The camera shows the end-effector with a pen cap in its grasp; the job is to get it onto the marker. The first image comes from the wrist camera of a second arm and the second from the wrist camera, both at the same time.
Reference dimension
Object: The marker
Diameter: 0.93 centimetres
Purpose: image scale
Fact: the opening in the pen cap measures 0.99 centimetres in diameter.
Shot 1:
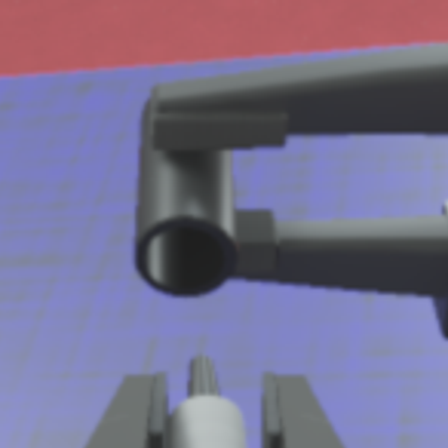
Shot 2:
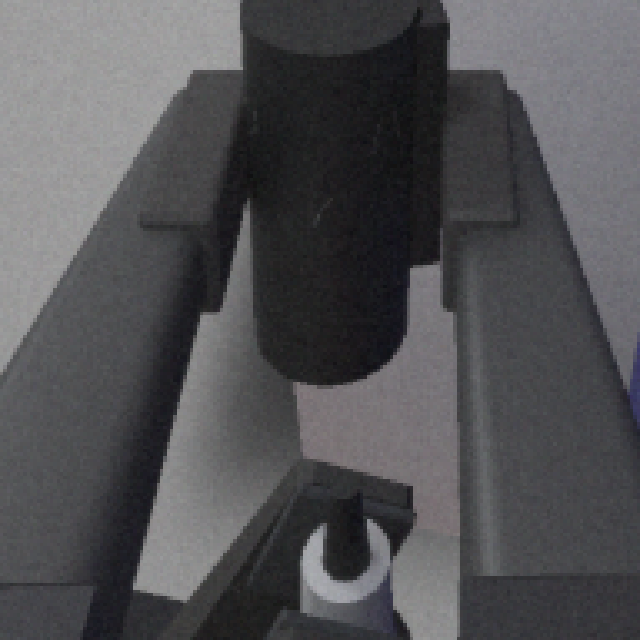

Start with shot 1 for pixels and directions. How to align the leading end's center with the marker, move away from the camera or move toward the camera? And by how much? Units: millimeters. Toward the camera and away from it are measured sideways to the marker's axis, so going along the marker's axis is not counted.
0.9 mm away
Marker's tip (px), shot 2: (344, 485)
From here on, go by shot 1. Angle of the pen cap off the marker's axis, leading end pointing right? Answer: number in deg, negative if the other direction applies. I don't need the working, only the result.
-2
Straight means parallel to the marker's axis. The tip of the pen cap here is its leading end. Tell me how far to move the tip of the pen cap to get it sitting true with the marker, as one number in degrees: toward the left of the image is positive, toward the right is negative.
-2°
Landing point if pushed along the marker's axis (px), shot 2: (336, 473)
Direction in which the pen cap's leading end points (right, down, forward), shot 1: [0.02, 0.65, -0.76]
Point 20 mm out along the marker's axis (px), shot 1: (194, 255)
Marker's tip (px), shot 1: (201, 363)
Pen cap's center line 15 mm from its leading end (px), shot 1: (185, 191)
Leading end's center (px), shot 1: (185, 259)
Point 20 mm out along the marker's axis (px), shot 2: (340, 318)
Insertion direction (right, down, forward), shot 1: [0.05, 0.67, -0.74]
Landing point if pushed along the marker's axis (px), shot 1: (191, 358)
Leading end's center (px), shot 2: (332, 322)
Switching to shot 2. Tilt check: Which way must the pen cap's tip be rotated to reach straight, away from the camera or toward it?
The tip must be rotated 2° toward the camera.
